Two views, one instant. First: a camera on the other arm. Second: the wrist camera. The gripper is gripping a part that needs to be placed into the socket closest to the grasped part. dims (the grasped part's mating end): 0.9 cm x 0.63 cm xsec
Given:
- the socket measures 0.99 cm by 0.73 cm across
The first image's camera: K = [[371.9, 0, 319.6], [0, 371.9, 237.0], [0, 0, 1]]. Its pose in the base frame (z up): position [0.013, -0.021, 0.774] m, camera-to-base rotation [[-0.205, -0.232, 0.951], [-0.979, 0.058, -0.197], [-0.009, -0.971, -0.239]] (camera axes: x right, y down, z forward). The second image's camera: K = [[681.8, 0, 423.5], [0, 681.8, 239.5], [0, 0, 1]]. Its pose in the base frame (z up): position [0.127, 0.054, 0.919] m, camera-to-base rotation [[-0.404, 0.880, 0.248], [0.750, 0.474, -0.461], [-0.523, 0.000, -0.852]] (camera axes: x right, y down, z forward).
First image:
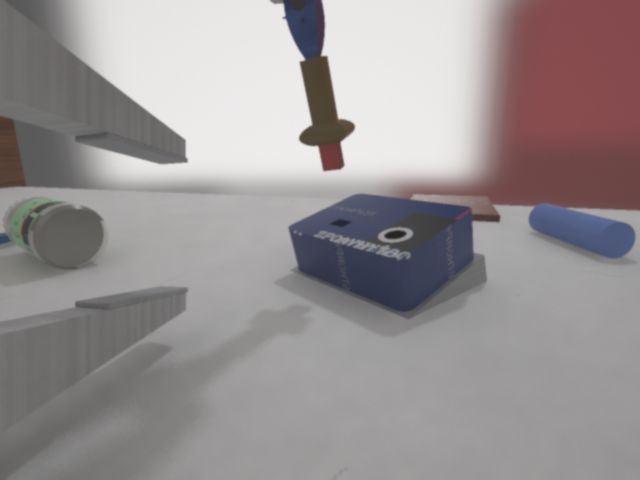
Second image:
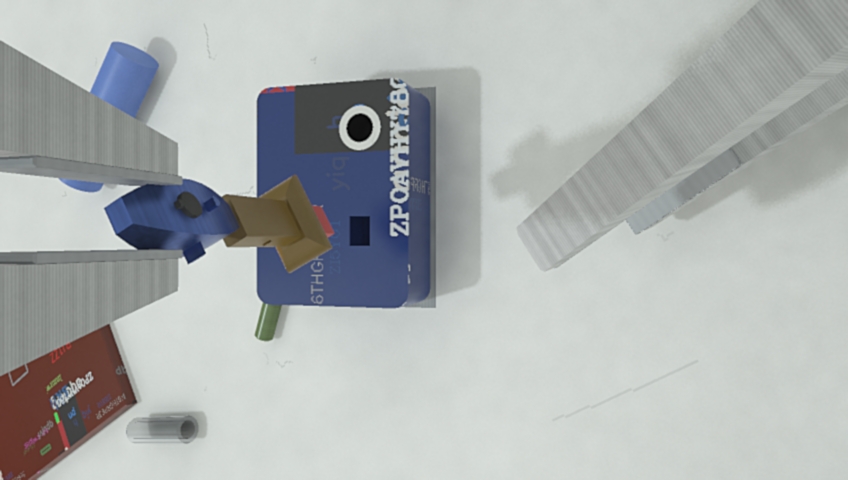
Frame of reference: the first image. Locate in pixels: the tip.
[334, 168]
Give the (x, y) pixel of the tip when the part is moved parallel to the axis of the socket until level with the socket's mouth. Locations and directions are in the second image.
[356, 226]
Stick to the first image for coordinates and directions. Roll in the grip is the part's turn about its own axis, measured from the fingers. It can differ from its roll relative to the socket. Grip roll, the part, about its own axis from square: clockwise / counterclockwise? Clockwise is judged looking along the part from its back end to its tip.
counterclockwise
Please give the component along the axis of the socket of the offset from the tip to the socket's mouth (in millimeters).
27 mm
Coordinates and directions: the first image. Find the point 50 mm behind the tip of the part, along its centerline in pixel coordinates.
[312, 52]
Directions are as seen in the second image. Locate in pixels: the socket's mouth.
[359, 230]
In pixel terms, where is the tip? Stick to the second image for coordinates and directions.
[319, 225]
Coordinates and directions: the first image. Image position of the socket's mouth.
[340, 223]
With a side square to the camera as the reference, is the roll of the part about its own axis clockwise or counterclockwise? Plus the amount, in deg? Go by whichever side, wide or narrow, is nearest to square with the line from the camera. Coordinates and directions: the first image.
clockwise, 21°
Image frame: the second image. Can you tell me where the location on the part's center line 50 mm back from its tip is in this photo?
[221, 220]
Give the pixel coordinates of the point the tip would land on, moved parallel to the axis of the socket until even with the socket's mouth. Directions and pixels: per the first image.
[344, 222]
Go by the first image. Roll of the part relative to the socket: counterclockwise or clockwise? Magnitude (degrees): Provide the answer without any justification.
counterclockwise, 28°
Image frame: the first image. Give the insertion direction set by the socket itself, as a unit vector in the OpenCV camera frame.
[0.20, 0.90, 0.39]
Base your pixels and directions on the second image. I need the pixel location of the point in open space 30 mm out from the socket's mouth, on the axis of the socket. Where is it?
[319, 229]
